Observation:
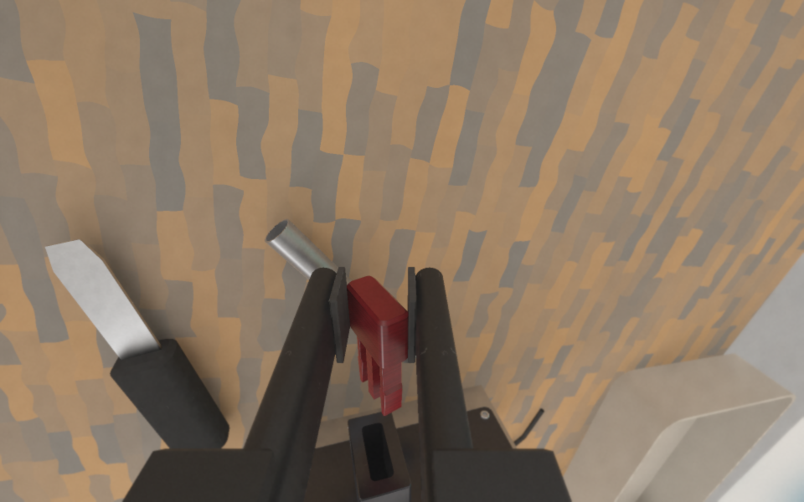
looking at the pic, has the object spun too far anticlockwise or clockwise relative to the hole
anticlockwise
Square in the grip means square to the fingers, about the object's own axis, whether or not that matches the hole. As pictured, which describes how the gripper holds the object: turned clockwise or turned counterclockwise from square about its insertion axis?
It's held turned counterclockwise from square.
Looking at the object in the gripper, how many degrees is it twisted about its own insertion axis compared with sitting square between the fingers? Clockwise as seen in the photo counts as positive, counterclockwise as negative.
-32°
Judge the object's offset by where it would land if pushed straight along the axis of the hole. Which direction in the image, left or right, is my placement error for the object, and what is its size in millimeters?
Right, 2.2 mm
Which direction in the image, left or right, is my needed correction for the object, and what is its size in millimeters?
Left, 2.2 mm
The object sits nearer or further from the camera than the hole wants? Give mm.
Further, 6.1 mm.
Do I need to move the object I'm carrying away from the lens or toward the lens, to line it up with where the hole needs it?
I need to move it toward the lens.
